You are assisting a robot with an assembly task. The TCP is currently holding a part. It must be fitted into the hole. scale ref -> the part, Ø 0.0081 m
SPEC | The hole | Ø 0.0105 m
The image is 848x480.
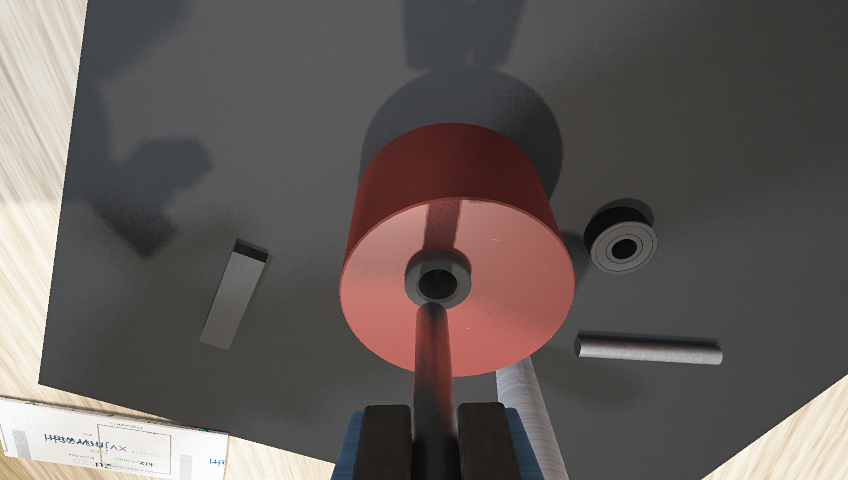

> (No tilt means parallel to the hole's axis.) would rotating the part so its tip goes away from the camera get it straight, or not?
no
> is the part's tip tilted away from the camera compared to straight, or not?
yes
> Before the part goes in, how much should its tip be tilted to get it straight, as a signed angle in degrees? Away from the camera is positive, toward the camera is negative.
-15°
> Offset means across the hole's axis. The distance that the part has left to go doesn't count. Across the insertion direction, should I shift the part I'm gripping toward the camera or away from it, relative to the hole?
I should shift it toward the camera.
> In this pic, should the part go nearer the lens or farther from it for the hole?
Nearer
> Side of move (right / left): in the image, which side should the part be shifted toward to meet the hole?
Right
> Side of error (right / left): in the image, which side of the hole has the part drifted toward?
Left
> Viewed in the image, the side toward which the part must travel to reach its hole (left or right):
Right
